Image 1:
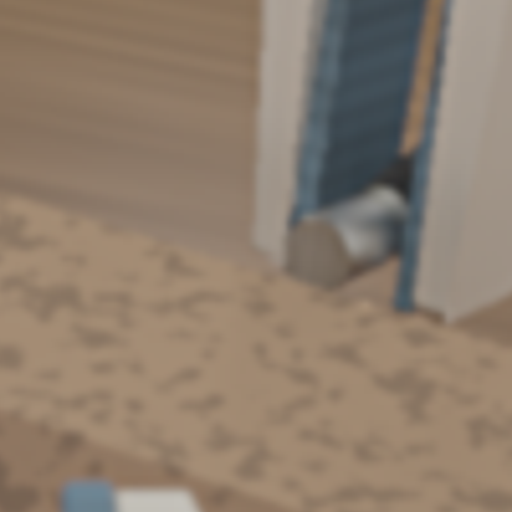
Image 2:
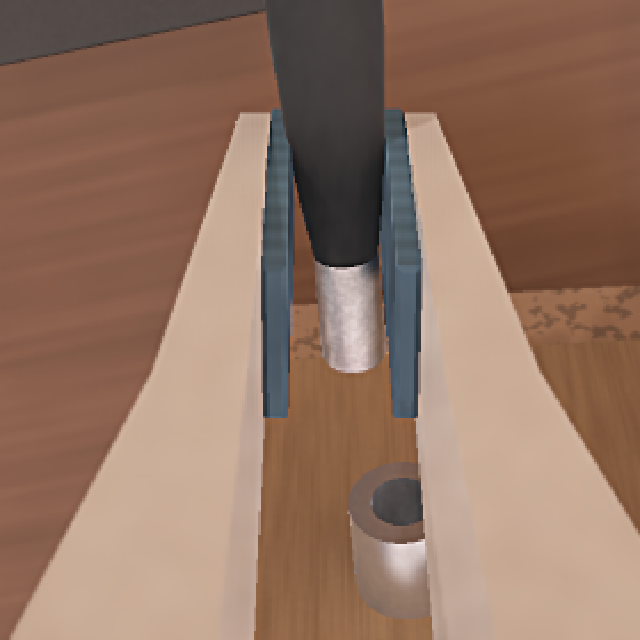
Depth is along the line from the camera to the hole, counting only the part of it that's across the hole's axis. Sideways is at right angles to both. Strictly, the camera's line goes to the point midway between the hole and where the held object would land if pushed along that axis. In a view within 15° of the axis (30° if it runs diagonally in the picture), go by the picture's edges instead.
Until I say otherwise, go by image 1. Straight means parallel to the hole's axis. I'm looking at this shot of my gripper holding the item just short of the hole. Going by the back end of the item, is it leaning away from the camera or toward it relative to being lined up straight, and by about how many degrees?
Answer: Away from the camera, 4°
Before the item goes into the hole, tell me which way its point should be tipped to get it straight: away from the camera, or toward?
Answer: Away
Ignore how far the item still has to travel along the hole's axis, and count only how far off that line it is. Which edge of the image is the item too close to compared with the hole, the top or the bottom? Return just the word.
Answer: top
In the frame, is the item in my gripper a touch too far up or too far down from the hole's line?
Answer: up
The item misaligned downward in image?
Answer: No
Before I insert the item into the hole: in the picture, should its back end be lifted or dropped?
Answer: Lifted
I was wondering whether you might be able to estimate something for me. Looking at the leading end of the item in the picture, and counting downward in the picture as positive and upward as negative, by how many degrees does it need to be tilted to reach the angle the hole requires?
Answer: +4°
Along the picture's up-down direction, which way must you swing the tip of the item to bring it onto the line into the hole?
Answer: Downward
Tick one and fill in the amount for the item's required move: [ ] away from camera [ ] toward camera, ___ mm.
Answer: Toward camera, 2.9 mm
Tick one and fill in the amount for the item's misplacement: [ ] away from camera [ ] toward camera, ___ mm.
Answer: Away from camera, 2.9 mm
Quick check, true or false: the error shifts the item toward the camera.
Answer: False
